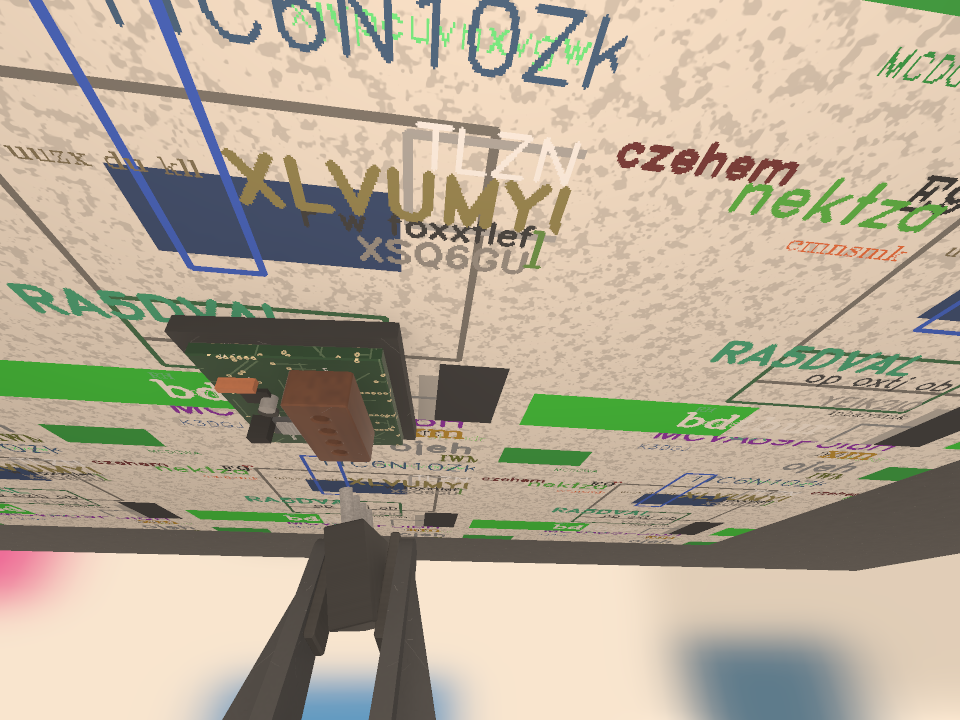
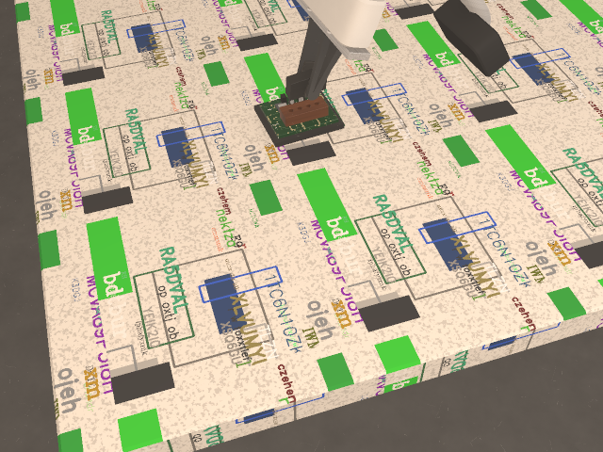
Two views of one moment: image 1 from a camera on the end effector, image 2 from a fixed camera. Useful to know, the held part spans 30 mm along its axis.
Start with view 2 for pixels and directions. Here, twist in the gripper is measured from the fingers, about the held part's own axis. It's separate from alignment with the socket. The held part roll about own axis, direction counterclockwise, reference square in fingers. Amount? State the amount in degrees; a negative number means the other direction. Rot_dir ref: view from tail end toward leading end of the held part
0
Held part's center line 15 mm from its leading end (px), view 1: [361, 559]
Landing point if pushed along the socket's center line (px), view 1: [365, 441]
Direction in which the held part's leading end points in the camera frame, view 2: [-0.06, 0.49, 0.87]
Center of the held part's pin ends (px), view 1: [356, 500]

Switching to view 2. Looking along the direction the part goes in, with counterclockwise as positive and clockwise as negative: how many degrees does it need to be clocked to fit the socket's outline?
-3°

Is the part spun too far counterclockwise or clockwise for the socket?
Counterclockwise

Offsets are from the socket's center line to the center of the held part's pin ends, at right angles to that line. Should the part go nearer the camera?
No

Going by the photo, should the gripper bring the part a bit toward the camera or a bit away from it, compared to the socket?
A bit away from the camera, 9.4 mm.
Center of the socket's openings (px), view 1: [331, 437]
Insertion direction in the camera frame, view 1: [0.00, -0.85, 0.53]
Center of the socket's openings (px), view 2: [303, 106]
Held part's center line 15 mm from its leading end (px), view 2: [306, 86]
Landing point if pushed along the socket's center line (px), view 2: [305, 113]

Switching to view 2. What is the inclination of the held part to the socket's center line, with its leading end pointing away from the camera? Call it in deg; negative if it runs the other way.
12

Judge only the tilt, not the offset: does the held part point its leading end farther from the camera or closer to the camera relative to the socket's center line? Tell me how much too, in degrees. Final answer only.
12° farther
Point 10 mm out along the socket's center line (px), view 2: [303, 97]

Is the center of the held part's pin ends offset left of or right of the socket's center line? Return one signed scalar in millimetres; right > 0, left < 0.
1.0

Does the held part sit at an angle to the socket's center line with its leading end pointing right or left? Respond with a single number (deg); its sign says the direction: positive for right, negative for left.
-4

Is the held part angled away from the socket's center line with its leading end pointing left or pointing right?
Left
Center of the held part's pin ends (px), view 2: [304, 98]
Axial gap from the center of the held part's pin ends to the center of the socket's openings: 16.7 mm
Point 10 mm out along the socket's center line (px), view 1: [324, 472]
